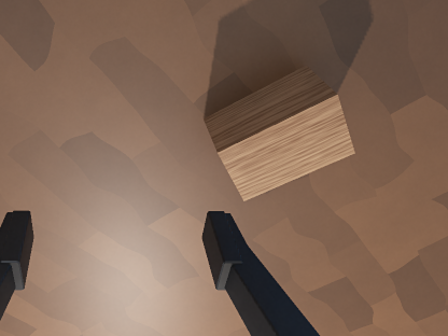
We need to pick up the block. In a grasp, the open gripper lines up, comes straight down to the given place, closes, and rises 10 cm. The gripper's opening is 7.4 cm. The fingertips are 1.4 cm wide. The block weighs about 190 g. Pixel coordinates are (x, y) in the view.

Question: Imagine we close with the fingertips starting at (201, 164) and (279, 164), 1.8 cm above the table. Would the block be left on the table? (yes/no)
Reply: yes
